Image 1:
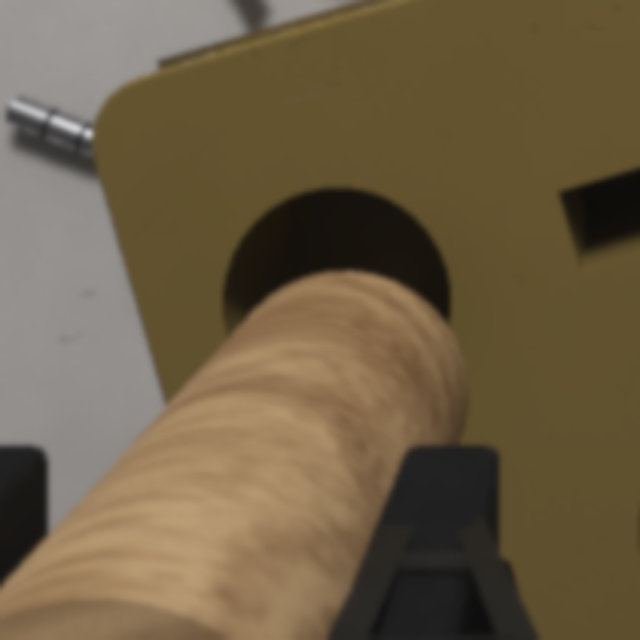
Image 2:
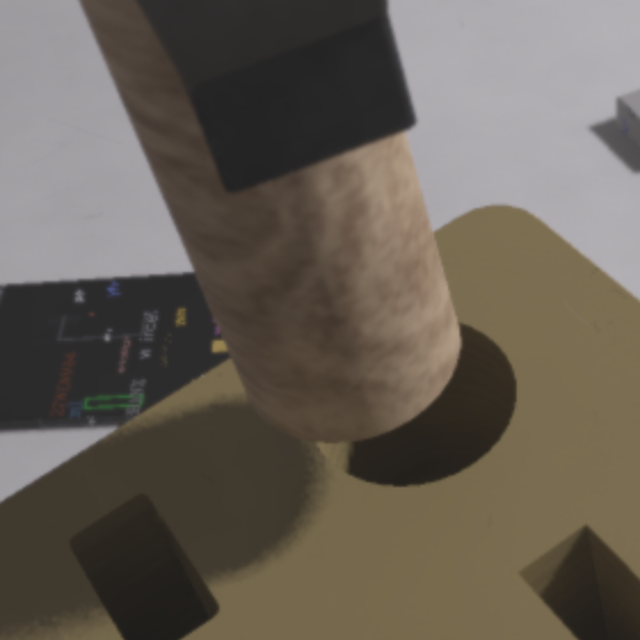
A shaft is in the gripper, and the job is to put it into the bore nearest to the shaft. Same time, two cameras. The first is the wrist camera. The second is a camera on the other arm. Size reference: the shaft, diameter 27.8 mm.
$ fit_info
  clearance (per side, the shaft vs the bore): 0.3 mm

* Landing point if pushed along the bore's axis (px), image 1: [369, 351]

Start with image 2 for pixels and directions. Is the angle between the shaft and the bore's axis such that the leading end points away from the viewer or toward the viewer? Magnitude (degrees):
1° toward
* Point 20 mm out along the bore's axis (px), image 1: [303, 349]
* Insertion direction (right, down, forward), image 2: [0.24, 0.75, 0.62]
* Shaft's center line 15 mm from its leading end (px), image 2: [321, 269]
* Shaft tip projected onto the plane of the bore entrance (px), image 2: [377, 435]
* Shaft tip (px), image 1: [344, 396]

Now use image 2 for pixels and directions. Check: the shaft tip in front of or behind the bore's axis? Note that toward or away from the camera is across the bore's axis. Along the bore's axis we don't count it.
In front

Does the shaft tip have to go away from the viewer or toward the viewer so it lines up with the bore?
Away
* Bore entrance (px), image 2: [411, 397]
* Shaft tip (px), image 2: [349, 352]
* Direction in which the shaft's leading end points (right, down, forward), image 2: [0.26, 0.75, 0.61]
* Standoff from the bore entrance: 17.0 mm
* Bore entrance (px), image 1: [337, 301]
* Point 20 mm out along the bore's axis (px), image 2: [381, 297]

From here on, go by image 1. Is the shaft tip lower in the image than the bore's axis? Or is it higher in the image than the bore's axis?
Lower

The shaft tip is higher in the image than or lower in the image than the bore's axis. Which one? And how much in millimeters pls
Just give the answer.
6.1 mm lower
